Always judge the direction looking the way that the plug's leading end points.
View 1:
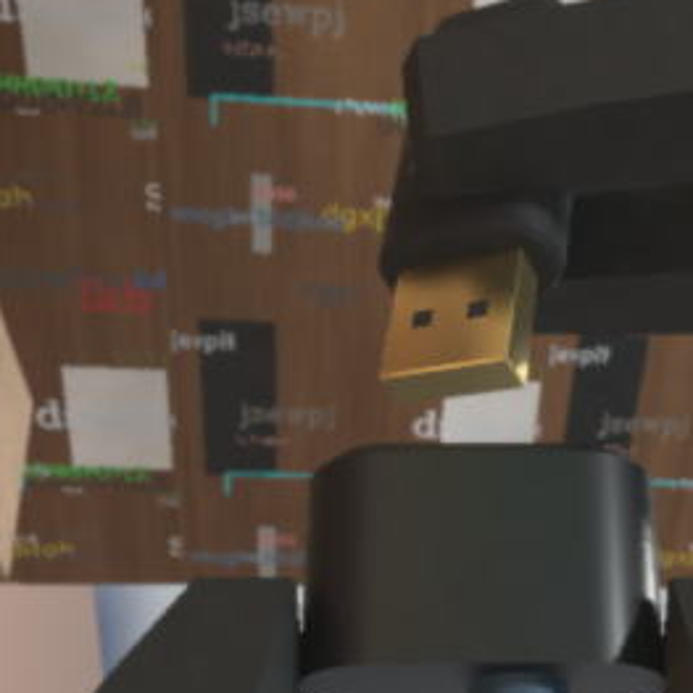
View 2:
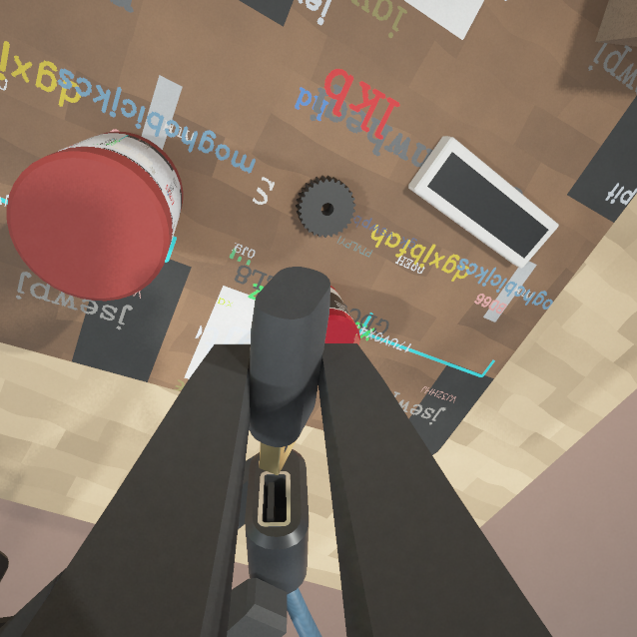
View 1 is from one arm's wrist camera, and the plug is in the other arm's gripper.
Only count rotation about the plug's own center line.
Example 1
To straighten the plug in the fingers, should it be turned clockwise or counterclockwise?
Counterclockwise
